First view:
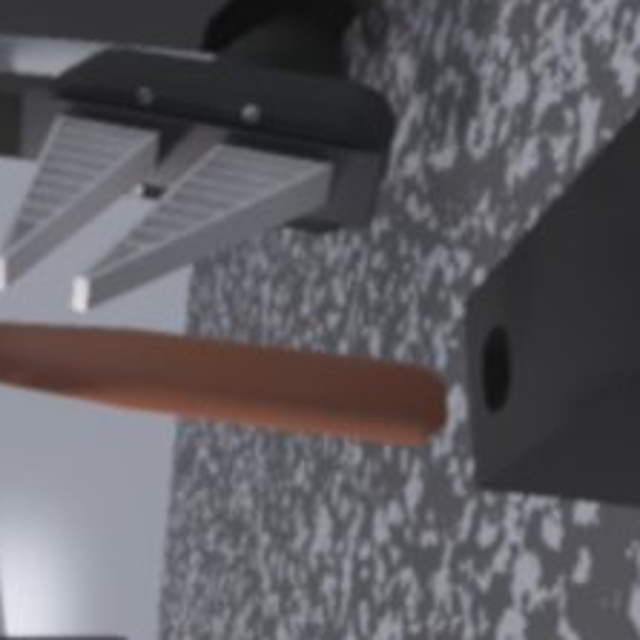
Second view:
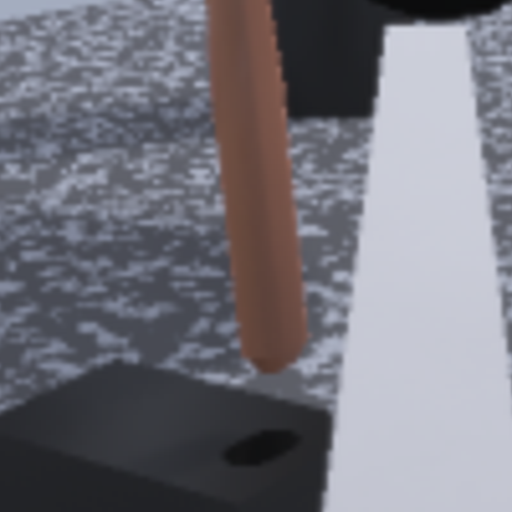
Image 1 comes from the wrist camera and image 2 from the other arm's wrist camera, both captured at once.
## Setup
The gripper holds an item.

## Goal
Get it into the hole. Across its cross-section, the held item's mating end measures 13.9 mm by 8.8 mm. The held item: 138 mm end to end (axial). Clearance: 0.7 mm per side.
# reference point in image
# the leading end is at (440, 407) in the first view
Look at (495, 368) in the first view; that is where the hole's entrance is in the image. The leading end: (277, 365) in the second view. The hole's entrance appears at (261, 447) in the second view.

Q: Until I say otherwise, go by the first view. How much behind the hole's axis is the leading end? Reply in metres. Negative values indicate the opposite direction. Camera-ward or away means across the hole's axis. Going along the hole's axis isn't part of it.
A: -0.0075

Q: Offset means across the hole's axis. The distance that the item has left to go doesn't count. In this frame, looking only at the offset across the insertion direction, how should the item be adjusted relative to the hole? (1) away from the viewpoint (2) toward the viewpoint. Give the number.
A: 1

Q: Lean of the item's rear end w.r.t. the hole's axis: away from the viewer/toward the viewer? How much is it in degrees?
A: Toward, 1 degree

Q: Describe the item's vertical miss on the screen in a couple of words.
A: Too far down

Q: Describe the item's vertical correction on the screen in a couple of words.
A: Move it up
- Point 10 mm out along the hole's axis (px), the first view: (434, 362)
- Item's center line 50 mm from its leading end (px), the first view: (128, 368)
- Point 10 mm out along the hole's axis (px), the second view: (256, 393)
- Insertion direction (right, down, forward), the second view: [0.06, 0.96, 0.29]
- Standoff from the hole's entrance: 0.0108 m
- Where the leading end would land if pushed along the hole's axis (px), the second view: (282, 422)
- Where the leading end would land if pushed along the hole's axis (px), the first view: (510, 414)

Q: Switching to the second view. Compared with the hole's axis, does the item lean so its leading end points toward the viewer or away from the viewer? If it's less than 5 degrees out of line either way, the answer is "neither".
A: neither
